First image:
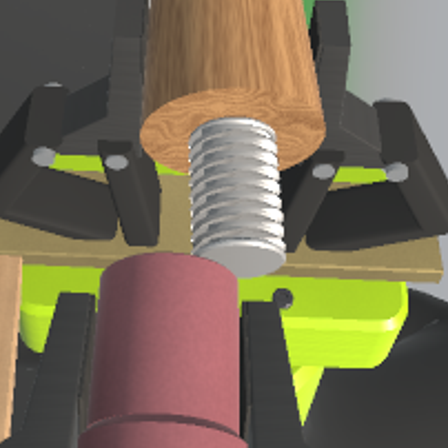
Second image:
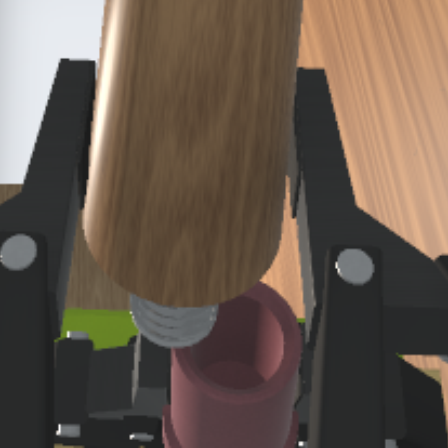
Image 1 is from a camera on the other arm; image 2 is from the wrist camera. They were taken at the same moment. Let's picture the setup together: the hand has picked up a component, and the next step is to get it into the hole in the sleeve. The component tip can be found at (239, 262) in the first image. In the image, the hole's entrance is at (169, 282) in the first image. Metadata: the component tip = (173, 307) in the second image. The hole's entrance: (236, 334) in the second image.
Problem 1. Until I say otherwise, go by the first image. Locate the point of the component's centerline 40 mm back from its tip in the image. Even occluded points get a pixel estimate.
(228, 59)
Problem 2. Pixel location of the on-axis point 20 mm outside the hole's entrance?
(173, 176)
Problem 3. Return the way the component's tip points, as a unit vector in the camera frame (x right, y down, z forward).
[0.01, 0.82, -0.57]
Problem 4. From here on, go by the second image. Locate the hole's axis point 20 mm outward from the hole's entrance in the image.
(242, 264)
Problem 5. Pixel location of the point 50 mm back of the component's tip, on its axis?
(194, 94)
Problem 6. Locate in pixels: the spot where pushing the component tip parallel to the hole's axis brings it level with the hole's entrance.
(173, 316)
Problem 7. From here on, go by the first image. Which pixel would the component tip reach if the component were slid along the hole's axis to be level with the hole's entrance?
(239, 278)
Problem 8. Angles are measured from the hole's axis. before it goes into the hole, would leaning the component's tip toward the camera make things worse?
no
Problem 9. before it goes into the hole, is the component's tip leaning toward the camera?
no
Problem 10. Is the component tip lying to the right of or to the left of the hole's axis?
right
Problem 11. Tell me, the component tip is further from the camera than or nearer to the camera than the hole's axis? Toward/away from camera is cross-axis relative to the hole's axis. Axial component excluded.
nearer
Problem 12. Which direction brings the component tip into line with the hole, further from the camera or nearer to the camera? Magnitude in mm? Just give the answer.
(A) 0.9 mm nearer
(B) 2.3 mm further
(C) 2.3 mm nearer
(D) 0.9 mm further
B
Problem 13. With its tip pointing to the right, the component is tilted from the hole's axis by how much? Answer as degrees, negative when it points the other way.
3
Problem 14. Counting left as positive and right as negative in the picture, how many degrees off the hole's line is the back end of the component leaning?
3°
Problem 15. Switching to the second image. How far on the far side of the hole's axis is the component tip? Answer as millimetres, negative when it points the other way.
2.3
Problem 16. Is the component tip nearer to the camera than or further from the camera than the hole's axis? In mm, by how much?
further, 2.3 mm
